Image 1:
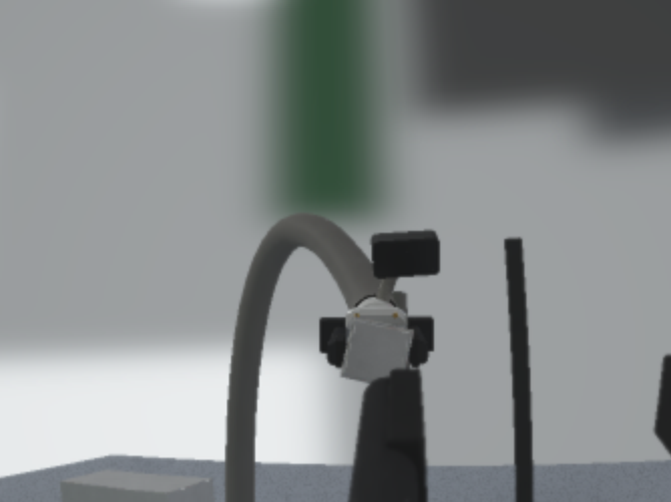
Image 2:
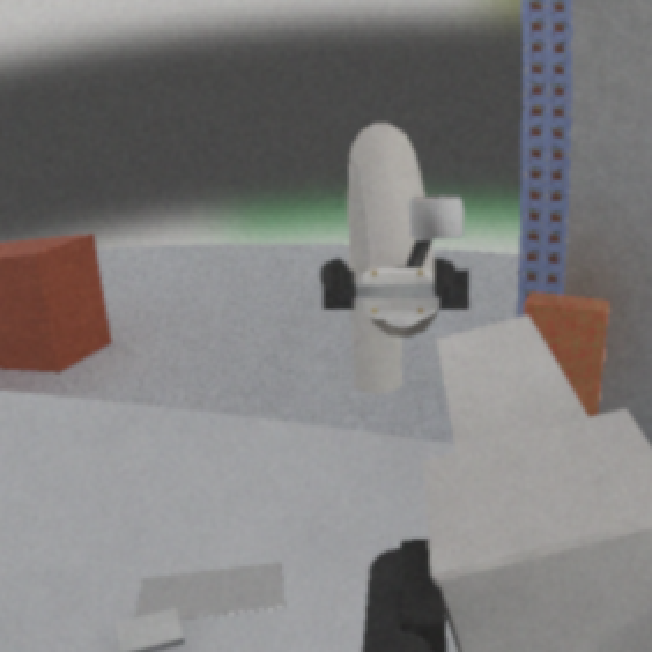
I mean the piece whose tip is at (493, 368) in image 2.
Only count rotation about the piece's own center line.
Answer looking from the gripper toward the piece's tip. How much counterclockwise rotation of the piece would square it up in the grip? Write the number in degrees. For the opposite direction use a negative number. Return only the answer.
-14
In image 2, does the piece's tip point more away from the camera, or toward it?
away
